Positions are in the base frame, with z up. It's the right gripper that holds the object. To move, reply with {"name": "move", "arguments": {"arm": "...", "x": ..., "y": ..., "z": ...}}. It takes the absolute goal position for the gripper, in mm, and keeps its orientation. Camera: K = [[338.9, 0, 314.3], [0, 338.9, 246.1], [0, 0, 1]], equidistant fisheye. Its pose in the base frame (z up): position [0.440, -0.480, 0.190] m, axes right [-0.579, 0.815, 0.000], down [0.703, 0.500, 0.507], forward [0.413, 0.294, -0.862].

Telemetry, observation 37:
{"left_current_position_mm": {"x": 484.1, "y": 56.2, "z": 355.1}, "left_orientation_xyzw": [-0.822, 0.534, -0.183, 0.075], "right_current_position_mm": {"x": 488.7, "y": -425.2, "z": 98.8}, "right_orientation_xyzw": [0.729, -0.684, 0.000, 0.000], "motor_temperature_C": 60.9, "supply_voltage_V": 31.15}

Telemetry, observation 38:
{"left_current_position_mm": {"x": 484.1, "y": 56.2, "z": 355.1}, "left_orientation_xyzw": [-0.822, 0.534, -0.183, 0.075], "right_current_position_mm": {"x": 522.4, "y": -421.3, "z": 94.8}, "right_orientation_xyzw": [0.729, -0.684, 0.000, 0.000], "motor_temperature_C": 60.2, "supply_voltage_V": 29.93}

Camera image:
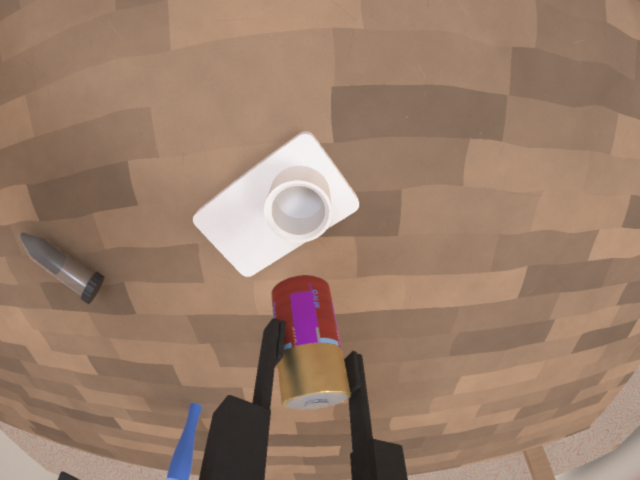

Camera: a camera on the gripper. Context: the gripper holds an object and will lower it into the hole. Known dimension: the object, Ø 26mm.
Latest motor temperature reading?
60.2 C

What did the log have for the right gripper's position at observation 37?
{"x": 488.7, "y": -425.2, "z": 98.8}

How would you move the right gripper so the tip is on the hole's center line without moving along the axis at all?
{"name": "move", "arguments": {"arm": "right", "x": 506.8, "y": -435.1, "z": 94.8}}

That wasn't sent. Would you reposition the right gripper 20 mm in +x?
{"name": "move", "arguments": {"arm": "right", "x": 542.4, "y": -421.3, "z": 94.8}}
